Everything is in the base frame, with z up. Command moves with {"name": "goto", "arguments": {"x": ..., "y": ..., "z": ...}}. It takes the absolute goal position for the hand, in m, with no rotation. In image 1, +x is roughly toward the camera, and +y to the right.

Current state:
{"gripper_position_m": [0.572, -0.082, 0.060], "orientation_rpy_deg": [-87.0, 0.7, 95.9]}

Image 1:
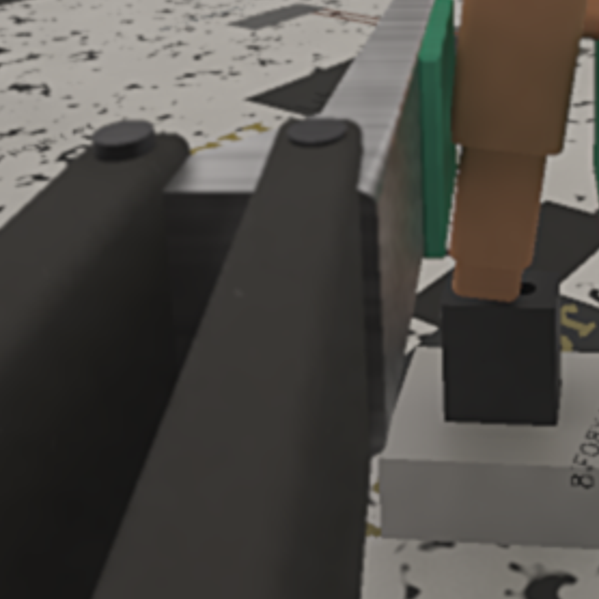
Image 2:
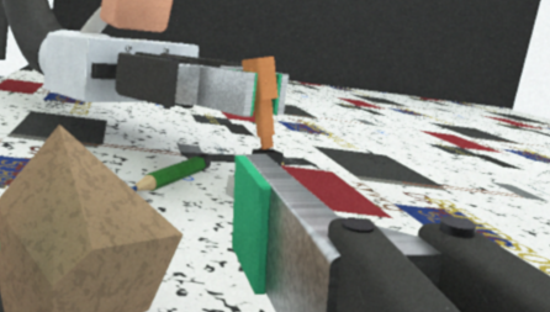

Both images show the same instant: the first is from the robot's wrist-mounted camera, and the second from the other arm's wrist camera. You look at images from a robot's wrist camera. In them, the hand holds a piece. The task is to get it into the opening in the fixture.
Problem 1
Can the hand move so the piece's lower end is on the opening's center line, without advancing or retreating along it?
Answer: {"name": "goto", "arguments": {"x": 0.569, "y": -0.080, "z": 0.060}}
